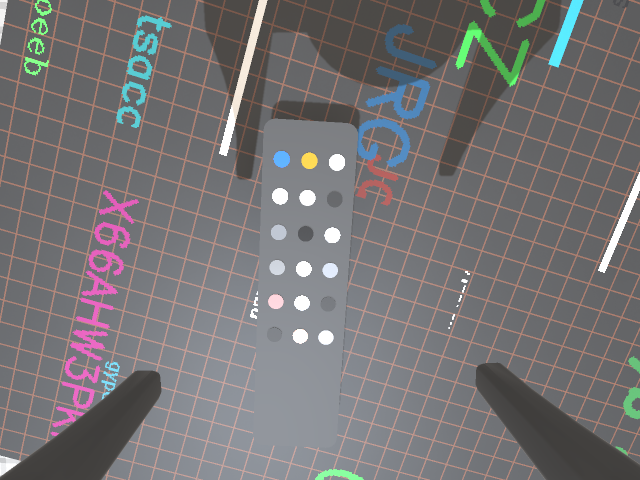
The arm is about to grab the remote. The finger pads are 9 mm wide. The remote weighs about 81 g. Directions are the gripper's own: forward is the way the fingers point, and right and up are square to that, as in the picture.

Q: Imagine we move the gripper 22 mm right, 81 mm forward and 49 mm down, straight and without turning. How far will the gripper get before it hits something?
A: About 88 mm

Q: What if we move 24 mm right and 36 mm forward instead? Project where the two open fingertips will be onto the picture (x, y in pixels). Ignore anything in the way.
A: (270, 328) and (498, 323)

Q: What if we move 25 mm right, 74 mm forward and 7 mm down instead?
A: (283, 312) and (459, 308)

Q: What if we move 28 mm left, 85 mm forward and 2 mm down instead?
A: (177, 296) and (344, 292)

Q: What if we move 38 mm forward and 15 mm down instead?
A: (207, 367) and (429, 362)

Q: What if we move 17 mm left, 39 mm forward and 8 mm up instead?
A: (156, 305) and (383, 301)

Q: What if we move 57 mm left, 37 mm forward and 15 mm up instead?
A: (38, 291) and (272, 286)

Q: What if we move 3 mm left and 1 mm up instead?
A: (150, 380) and (465, 374)
